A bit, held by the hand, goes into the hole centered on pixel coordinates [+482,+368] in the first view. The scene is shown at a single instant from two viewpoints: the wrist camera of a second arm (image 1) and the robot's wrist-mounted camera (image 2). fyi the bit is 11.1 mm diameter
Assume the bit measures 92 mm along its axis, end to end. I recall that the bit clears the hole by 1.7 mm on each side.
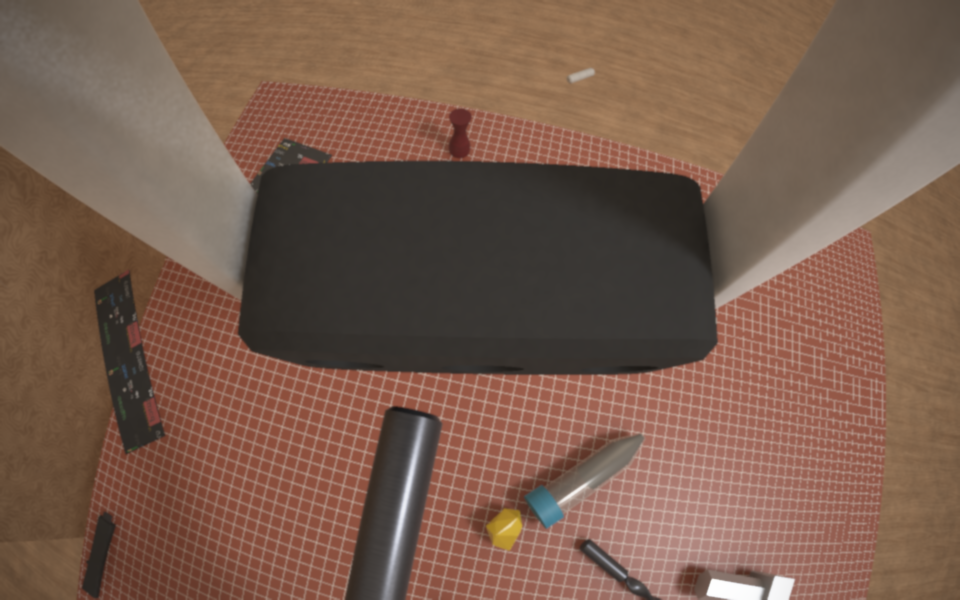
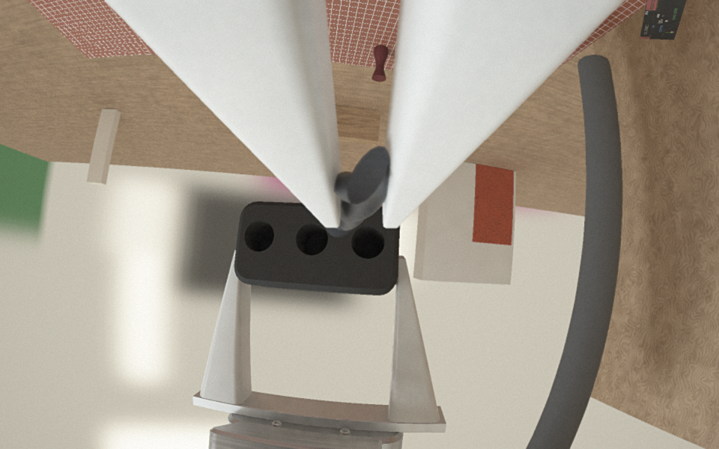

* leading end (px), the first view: (415,411)
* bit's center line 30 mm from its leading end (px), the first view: (381,565)
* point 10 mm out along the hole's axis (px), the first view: (481,425)
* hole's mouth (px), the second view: (311,239)
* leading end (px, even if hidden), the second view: (338,224)
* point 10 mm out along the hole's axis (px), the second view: (307,234)
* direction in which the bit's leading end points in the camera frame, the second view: [-0.11, 0.09, 0.99]
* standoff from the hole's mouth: 7.9 mm
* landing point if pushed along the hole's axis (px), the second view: (340,228)
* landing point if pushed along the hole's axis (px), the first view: (416,369)

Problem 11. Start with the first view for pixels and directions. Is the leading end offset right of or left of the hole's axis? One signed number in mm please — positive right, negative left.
-12.0

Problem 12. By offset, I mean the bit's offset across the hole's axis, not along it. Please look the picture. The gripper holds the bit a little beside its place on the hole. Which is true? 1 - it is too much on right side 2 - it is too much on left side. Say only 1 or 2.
2

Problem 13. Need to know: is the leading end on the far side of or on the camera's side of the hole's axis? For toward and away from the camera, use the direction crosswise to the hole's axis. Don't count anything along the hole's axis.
far side

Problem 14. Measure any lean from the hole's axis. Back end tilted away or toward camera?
toward
